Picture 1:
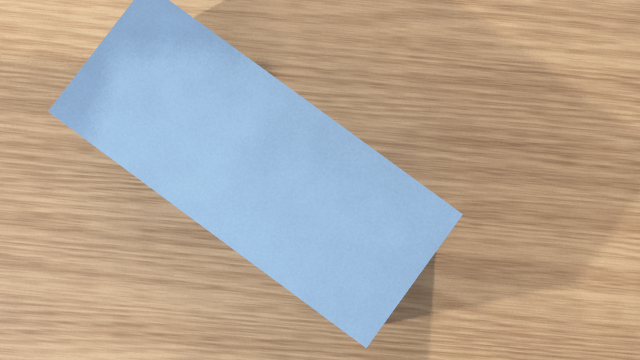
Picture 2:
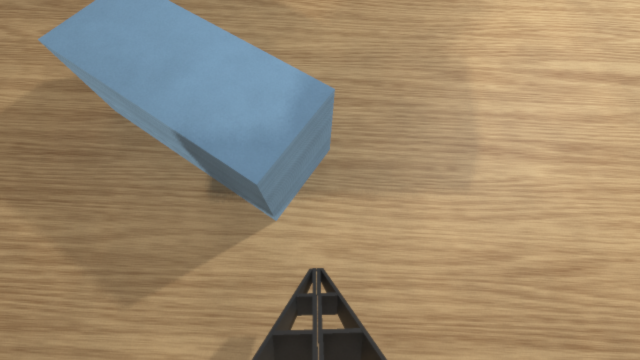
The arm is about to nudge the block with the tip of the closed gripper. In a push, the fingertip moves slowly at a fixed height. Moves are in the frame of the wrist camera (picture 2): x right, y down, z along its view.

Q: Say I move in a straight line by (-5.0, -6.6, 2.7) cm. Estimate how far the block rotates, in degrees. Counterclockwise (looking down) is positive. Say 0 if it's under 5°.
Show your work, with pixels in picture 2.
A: The push goes from (316, 274) to (223, 133).
In picture 2, it goes mostly up.
The center of mass is at (203, 102). Projected to the push's height, it's at (200, 97).
The push's line passes through the center of mass.
Pushing up, through the center of mass, slides it with almost no turn.
Answer: 0

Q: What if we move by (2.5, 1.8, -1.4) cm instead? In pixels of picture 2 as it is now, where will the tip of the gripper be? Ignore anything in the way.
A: (380, 331)
